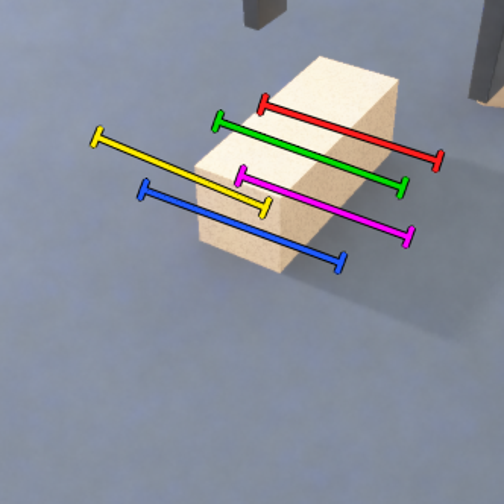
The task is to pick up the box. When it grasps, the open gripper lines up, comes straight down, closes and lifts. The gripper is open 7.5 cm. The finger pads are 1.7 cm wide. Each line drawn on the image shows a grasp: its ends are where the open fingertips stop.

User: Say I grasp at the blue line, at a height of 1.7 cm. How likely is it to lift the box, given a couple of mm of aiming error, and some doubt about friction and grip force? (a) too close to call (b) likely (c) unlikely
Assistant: b
